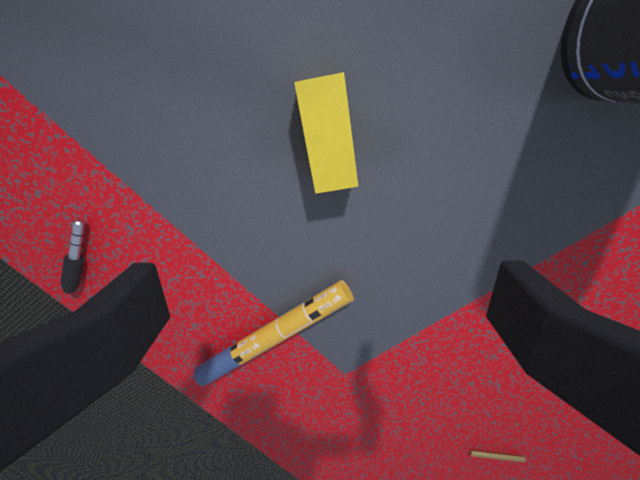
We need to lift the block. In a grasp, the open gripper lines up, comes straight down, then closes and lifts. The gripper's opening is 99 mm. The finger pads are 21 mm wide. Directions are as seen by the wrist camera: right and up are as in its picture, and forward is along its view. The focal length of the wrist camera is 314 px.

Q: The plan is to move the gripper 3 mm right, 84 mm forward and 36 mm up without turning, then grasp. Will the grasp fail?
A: Yes

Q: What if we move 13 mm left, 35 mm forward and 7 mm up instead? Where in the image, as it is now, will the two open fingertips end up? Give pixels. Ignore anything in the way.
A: (173, 261) and (413, 260)

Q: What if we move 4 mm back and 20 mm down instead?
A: (156, 363) and (500, 364)

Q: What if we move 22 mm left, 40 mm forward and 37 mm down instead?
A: (158, 363) and (389, 363)

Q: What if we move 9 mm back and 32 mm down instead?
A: (148, 414) and (510, 415)

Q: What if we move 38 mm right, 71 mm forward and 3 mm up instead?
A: (301, 265) and (490, 264)

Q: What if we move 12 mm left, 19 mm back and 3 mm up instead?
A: (75, 292) and (484, 291)

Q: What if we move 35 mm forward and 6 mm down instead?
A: (205, 293) and (445, 292)
